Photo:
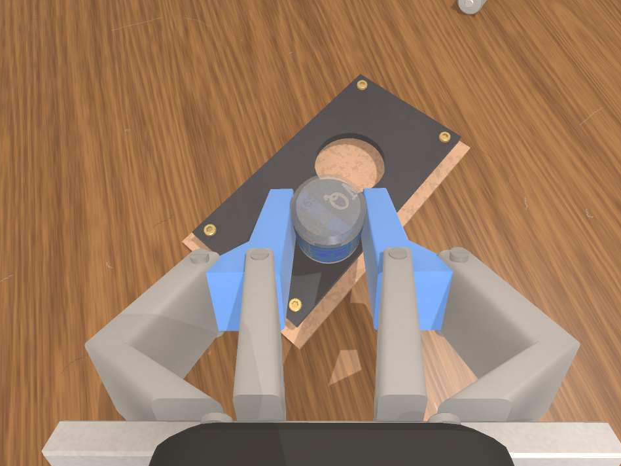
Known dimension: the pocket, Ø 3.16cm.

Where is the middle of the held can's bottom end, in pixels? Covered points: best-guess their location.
[328, 234]
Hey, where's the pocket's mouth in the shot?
[350, 162]
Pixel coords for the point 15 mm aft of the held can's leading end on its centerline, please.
[328, 221]
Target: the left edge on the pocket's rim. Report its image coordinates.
[314, 160]
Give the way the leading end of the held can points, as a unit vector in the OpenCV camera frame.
[0.02, 0.31, 0.95]
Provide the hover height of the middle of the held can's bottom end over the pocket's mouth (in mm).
10.2
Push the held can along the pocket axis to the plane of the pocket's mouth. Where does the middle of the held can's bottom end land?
[328, 243]
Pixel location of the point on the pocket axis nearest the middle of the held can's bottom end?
[351, 148]
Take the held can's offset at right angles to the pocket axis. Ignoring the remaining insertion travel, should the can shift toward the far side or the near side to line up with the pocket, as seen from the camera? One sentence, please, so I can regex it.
It should shift toward the far side.
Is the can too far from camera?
No
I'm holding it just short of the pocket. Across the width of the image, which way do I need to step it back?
To the right.
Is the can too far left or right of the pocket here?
left
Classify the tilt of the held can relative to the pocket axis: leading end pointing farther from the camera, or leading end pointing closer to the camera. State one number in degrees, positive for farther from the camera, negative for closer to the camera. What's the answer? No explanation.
5
